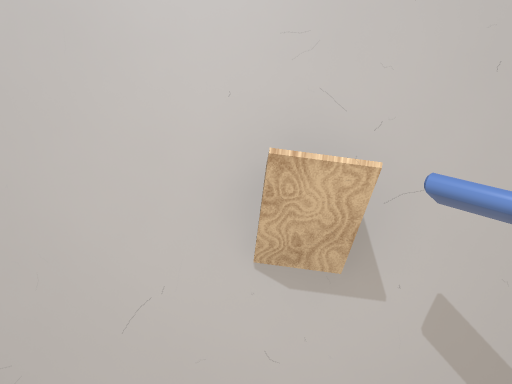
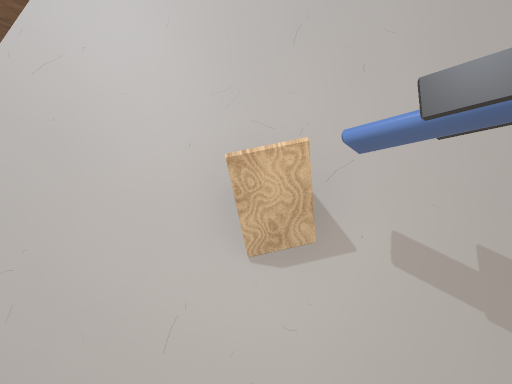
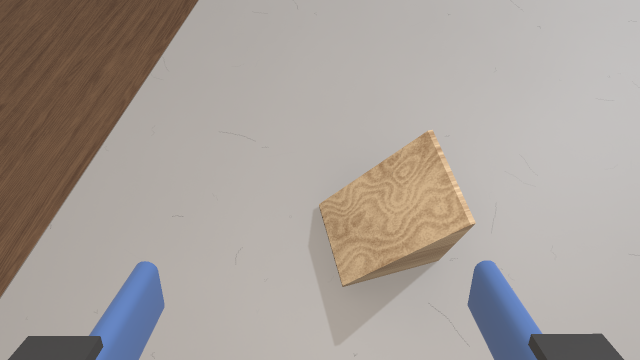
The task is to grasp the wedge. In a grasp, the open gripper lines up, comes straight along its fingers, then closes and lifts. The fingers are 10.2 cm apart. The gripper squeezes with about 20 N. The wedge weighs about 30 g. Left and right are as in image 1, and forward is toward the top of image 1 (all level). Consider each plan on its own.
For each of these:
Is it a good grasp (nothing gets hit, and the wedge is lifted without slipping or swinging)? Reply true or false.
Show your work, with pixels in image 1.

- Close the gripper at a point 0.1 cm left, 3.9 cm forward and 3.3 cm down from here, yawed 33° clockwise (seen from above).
Open fingertips: [255, 286] and [448, 152]
Their height above the table: 1.4 cm
Way in: clear.
The fingers overlap it by 1.0 cm from their tips.
They meet a corner or a slope.
That's too steep for friction to hold.
Answer: false

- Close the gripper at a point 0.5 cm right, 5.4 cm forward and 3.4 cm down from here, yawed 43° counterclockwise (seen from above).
Open fingertips: [322, 76] and [405, 295]
Their height above the table: 1.3 cm
Way in: clear.
The fingers overlap it by 0.8 cm from their tips.
They meet a corner or a slope.
That's too steep for friction to hold.
Answer: false
